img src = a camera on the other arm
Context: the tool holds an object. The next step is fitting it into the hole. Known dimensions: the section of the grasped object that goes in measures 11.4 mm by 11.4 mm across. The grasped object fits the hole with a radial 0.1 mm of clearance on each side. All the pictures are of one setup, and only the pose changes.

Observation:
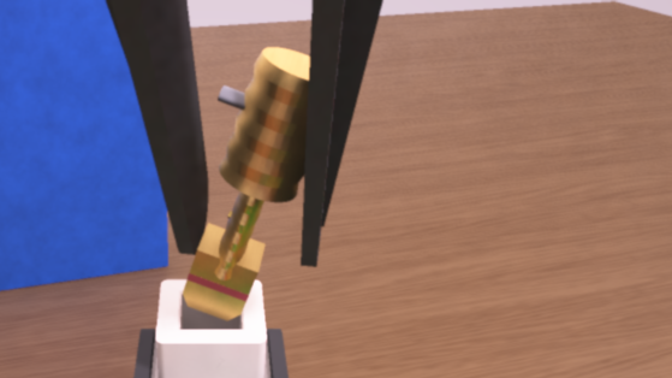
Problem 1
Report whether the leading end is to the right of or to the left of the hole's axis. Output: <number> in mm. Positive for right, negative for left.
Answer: 0.0
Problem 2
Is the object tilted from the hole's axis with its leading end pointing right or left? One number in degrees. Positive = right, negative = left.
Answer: -18
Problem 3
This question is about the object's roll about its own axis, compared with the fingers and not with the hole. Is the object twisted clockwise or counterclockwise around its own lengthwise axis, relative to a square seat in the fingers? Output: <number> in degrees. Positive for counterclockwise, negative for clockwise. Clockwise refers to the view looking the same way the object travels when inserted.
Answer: +1
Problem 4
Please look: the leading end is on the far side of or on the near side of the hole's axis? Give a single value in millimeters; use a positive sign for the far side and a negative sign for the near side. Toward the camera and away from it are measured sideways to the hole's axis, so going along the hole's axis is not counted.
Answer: -0.1
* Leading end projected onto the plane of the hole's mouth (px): [211, 310]

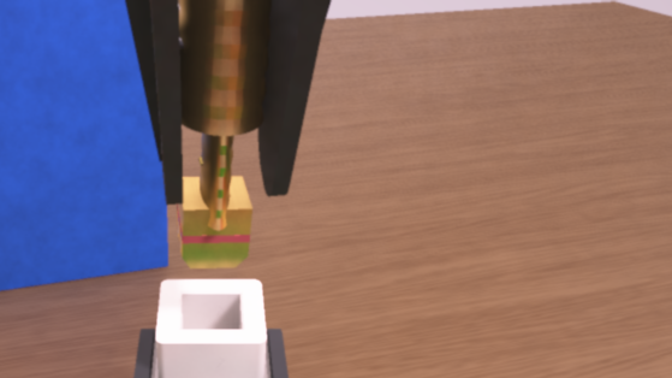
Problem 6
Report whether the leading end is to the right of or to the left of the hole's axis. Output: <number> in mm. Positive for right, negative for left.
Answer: -0.1
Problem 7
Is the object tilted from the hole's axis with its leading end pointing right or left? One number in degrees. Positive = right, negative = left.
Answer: -3
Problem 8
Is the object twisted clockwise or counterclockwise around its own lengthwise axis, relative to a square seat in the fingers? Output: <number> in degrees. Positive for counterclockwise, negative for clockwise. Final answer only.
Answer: 0
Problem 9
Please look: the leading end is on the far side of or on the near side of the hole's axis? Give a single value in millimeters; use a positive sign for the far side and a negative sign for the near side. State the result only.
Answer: -1.5
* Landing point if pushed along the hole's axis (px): [210, 314]

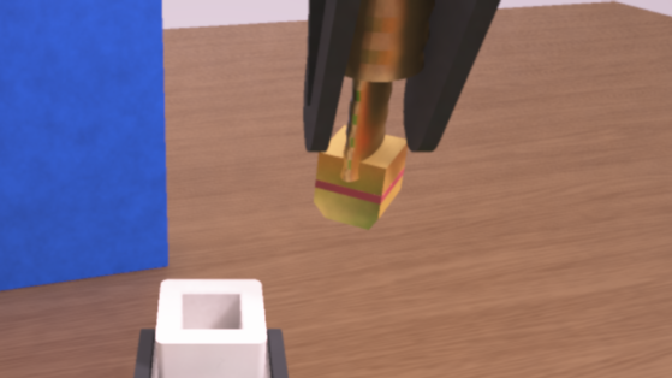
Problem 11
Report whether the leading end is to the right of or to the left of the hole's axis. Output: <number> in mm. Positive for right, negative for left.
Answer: +25.0
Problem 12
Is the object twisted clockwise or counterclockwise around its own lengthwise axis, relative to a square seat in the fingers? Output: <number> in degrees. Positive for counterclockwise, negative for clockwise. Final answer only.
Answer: -29
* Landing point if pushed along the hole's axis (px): [342, 311]
